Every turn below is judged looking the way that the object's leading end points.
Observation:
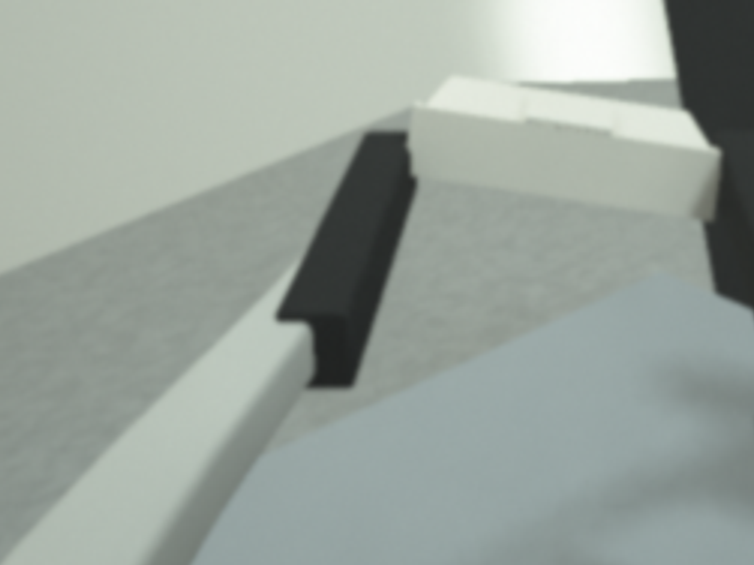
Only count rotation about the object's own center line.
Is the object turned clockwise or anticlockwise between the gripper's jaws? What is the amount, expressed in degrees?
Clockwise, 9 deg
